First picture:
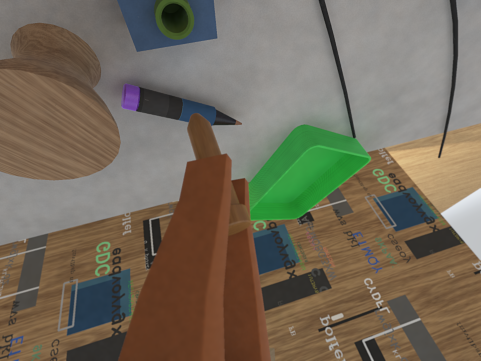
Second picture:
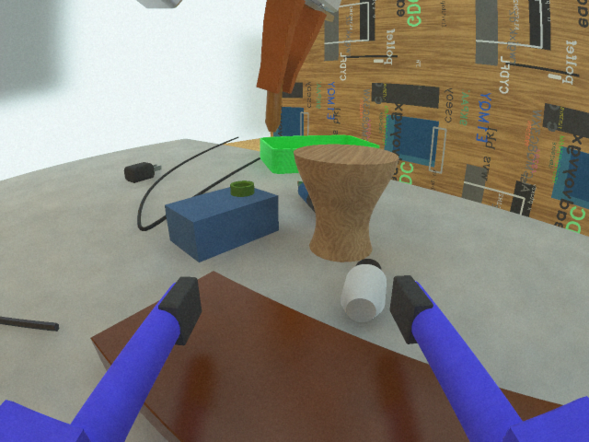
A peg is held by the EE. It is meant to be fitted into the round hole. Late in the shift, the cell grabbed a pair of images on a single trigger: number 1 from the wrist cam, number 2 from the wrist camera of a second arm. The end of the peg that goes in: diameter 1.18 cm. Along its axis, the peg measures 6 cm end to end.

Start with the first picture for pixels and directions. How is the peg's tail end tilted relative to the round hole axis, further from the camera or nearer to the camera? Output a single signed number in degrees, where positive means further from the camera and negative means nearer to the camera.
8

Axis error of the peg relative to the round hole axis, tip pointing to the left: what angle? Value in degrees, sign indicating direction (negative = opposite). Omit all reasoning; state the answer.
2

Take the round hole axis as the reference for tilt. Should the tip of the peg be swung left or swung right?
It should be swung right.

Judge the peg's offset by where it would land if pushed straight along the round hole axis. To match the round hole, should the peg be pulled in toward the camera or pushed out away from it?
Pulled in

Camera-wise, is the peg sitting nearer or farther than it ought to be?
farther
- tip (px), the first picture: [195, 117]
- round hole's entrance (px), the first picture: [175, 19]
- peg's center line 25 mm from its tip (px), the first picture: [208, 157]
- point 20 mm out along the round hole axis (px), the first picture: [181, 39]
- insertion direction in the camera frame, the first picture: [-0.28, -0.79, 0.54]
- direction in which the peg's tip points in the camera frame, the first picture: [-0.32, -0.85, 0.42]
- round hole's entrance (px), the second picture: [242, 183]
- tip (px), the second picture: [272, 131]
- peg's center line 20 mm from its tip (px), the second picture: [273, 106]
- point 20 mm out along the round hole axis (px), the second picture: [240, 157]
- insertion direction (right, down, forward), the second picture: [0.00, 0.92, 0.38]
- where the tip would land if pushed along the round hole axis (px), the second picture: [272, 176]
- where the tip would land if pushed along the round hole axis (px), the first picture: [184, 76]

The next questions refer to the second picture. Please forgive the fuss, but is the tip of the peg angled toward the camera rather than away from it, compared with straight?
Yes

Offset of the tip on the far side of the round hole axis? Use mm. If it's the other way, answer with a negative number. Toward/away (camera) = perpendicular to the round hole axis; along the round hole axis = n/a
17

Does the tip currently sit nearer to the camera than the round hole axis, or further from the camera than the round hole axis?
further
